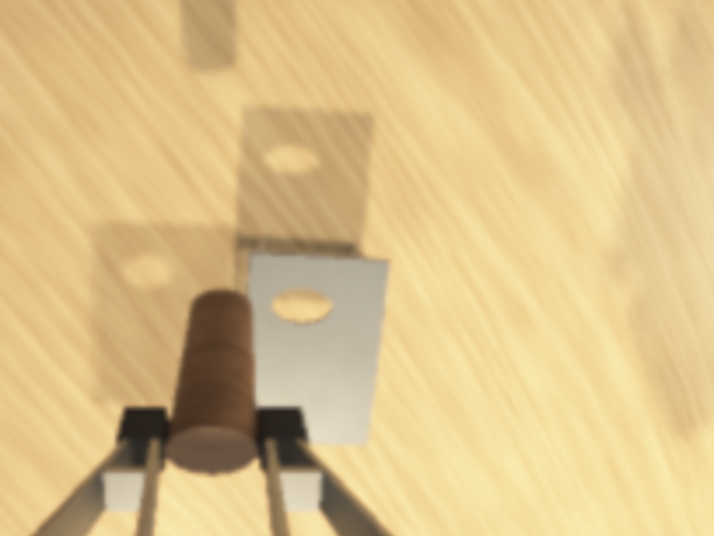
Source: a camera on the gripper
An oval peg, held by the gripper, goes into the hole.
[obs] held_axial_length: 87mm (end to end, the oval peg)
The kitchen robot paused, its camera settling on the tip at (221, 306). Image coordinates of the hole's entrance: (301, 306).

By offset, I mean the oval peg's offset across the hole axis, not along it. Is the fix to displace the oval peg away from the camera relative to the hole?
Yes
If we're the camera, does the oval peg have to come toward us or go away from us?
away from us
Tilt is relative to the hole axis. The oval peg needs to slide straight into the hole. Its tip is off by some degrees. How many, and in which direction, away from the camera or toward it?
2 degrees, toward the camera.
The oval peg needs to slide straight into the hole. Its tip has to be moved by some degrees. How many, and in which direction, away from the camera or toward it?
2 degrees, away from the camera.
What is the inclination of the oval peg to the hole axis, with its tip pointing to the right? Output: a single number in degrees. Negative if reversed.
1
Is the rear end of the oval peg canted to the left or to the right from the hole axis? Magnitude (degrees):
Left, 1 deg
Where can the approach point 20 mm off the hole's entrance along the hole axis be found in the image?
(307, 326)
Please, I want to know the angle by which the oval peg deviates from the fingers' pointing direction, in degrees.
2 deg
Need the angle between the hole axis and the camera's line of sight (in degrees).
18 deg
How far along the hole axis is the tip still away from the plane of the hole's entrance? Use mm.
Unclear from this far: roughly 6 to 33 mm. A closer look would help.
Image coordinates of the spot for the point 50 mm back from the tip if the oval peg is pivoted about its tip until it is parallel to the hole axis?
(221, 369)
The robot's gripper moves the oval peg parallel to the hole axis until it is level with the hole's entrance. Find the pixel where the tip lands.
(221, 285)
